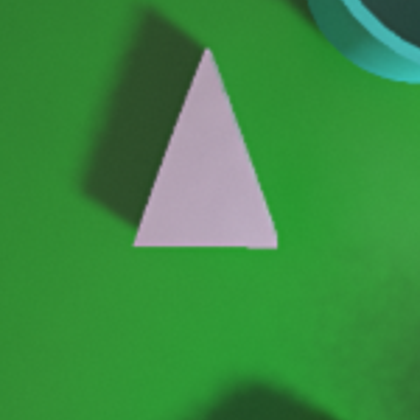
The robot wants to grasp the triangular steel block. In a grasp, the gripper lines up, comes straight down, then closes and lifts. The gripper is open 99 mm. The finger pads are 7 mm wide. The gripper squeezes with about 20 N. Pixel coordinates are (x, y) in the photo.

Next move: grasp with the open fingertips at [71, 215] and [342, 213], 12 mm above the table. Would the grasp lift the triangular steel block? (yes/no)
yes
